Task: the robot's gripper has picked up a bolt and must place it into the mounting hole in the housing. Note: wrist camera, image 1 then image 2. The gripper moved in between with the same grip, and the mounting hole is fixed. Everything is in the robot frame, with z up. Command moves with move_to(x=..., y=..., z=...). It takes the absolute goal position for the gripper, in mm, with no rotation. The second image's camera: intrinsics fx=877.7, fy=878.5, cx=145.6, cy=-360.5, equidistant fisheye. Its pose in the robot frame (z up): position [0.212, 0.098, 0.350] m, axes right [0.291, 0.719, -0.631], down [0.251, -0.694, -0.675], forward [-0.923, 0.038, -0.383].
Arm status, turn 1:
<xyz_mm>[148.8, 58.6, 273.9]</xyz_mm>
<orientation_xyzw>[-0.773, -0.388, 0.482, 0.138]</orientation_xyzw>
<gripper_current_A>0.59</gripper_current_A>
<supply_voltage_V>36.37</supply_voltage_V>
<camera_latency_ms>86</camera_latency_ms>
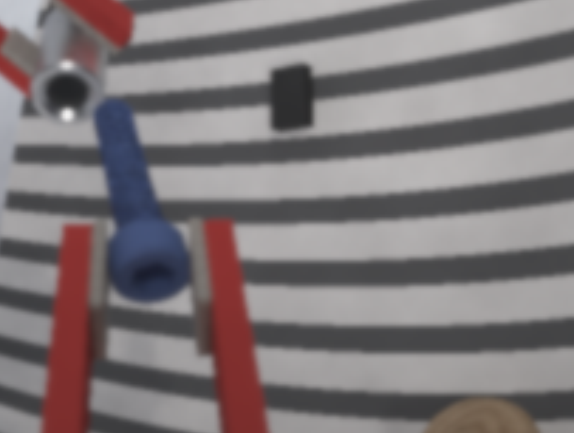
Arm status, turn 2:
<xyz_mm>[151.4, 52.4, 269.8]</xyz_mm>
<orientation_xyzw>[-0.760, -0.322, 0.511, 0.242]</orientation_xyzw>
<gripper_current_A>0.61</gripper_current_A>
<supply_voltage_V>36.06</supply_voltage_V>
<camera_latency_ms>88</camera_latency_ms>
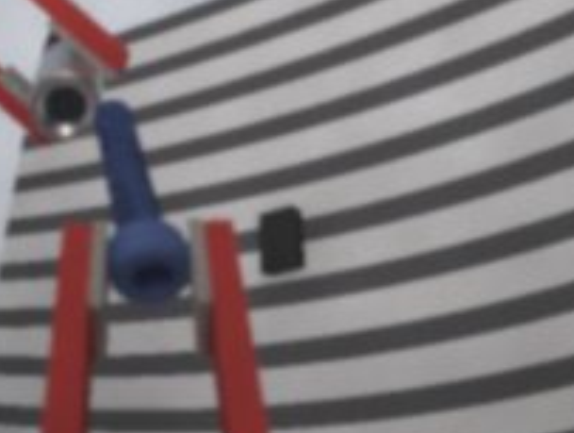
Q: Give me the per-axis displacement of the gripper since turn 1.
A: [2.6, -6.2, -4.1]
